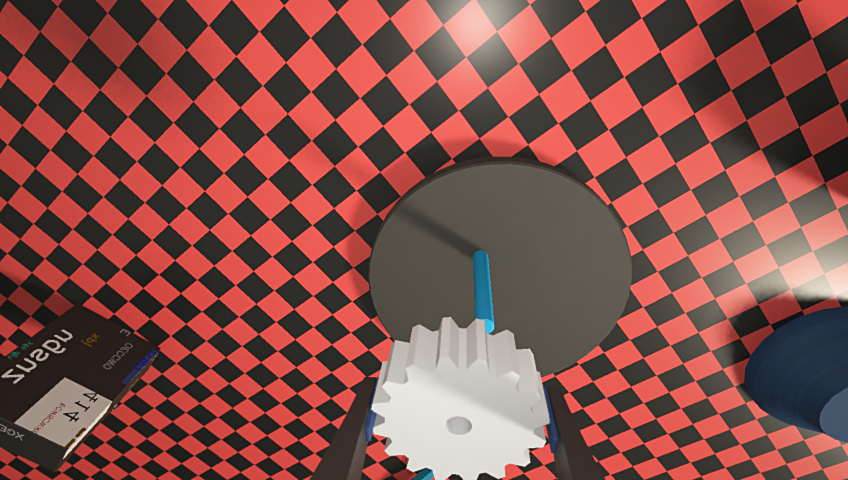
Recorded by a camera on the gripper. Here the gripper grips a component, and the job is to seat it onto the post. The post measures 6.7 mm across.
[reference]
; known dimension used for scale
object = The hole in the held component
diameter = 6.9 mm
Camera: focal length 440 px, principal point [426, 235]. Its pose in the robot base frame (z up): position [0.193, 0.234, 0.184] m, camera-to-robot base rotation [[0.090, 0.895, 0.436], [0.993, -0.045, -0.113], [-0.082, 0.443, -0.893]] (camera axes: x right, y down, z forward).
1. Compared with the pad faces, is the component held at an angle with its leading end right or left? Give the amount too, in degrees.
0°
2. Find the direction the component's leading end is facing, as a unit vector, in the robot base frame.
[0.00, 0.00, -1.00]
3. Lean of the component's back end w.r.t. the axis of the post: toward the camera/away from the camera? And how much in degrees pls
0°
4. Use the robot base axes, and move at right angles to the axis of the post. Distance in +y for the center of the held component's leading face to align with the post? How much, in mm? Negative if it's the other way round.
8.2
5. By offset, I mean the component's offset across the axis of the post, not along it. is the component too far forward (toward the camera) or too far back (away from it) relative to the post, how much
too far forward, 2.4 mm
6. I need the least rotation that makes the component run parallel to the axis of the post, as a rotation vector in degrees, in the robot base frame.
[0, 0, 0]
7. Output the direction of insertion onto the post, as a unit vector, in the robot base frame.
[0.00, 0.00, -1.00]
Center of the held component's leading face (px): [459, 381]
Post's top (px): [484, 327]
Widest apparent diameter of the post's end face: 15 px
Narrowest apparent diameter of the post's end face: 12 px
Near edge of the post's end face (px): [484, 321]
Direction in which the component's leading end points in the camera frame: [0.08, -0.44, 0.89]
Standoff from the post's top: 27.6 mm
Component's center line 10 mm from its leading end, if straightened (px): [458, 408]
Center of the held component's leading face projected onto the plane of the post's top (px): [460, 322]
